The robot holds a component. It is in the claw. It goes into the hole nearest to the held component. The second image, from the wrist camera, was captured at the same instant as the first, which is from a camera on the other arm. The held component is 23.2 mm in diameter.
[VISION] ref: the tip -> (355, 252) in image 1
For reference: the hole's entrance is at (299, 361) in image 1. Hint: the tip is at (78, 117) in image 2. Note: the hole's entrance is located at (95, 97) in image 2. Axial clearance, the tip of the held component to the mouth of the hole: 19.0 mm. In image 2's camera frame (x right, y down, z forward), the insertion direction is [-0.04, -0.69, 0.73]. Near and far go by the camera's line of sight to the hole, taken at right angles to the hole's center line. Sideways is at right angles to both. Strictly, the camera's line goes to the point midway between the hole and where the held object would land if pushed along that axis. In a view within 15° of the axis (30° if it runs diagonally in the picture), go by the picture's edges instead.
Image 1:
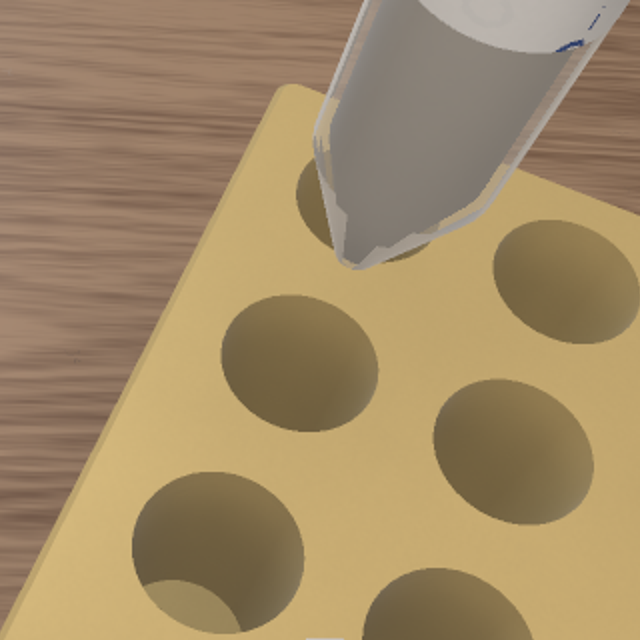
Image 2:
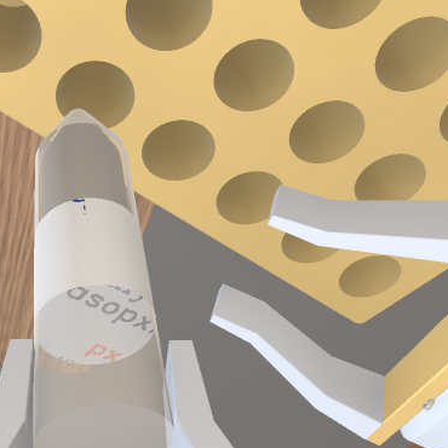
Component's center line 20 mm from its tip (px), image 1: (405, 157)
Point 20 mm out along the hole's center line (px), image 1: (334, 283)
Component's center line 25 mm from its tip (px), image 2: (82, 172)
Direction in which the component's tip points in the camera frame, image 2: [-0.08, -0.68, 0.73]
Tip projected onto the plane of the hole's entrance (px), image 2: (78, 82)
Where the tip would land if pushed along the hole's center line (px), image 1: (320, 328)
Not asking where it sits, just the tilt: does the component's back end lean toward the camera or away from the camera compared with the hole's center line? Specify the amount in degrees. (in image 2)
1° toward
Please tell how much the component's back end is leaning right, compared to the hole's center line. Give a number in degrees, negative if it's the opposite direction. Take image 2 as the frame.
3
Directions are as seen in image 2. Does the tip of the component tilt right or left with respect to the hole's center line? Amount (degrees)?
3° left
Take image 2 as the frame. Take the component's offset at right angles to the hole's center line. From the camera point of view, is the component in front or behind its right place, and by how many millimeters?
In front, 5.0 mm
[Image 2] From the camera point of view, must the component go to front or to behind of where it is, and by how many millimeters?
To behind, 5.0 mm
